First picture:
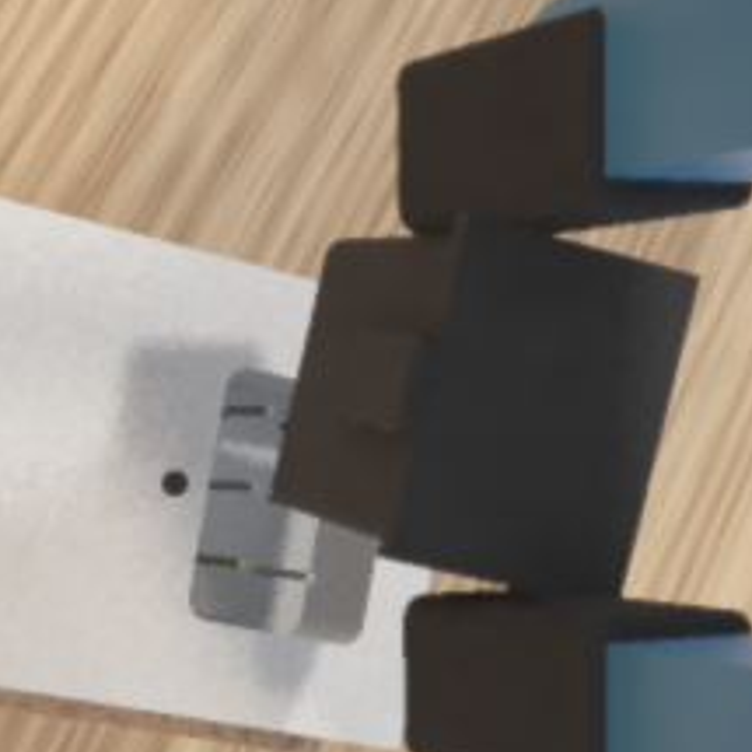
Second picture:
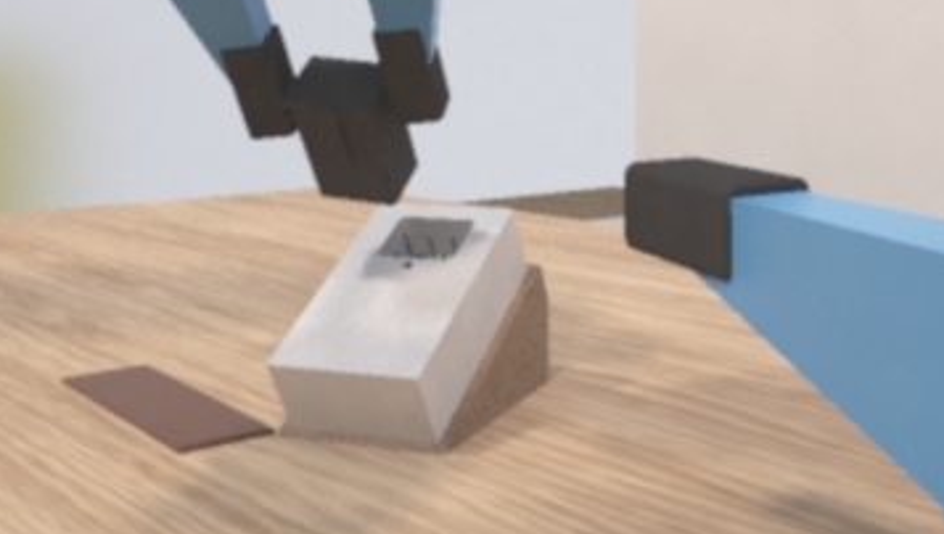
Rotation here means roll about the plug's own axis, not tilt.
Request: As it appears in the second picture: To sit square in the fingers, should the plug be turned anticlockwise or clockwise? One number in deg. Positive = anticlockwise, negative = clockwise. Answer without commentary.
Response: 14

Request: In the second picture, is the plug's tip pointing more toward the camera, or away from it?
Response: Away

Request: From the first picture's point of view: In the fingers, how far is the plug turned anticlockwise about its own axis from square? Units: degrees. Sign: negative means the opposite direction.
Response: -14
